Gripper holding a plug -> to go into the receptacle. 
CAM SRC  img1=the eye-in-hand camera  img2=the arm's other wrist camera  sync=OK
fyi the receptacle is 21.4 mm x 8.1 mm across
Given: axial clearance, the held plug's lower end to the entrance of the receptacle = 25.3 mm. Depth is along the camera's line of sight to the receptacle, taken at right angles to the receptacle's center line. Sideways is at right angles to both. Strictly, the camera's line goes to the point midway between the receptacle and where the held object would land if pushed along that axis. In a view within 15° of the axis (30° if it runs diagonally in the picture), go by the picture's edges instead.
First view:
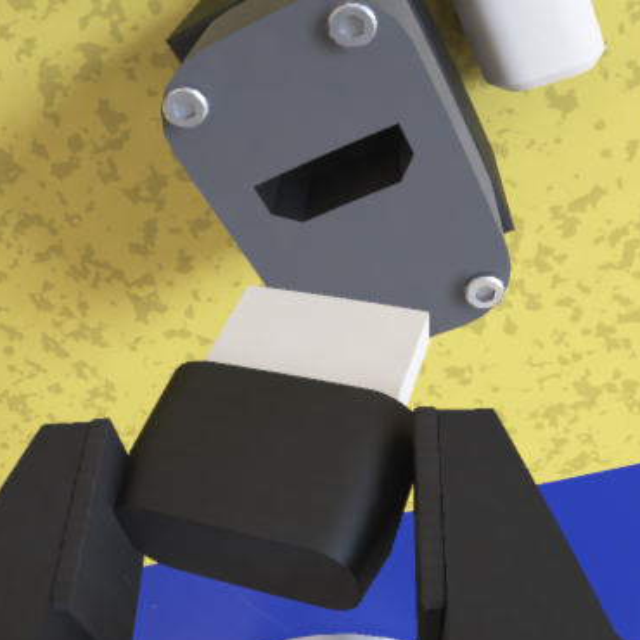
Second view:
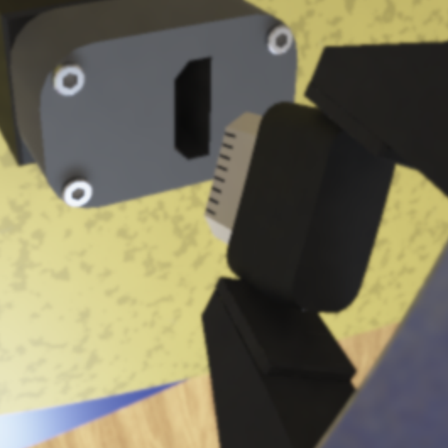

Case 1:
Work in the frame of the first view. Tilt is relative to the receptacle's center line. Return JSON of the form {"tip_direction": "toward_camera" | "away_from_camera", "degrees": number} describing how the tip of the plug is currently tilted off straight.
{"tip_direction": "toward_camera", "degrees": 10}
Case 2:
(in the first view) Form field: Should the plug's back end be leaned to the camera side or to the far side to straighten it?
The back end should be leaned 10° to the camera side.
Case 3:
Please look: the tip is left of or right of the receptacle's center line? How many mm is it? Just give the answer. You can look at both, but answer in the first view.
1.7 mm right
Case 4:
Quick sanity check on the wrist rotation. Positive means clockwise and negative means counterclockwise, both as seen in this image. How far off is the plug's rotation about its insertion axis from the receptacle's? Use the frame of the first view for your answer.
23°
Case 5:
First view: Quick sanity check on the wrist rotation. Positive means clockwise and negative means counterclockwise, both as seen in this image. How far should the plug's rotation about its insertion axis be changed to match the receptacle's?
-23°
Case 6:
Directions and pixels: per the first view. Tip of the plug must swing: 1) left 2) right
1
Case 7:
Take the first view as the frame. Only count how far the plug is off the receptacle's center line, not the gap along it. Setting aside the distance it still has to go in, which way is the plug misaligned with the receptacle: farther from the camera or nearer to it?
Farther
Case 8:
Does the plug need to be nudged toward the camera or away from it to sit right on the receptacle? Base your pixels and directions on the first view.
Toward it
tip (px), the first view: x=339, y=319
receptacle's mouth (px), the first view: x=337, y=178
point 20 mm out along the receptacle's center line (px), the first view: x=329, y=256
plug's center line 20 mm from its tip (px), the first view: x=275, y=461
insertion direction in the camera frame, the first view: [0.00, -0.78, 0.63]
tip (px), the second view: x=233, y=175
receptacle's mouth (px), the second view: x=192, y=111
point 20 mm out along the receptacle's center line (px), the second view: x=244, y=159
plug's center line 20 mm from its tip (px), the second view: x=299, y=202
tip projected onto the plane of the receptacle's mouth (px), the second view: x=168, y=111
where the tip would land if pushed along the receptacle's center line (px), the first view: x=347, y=211
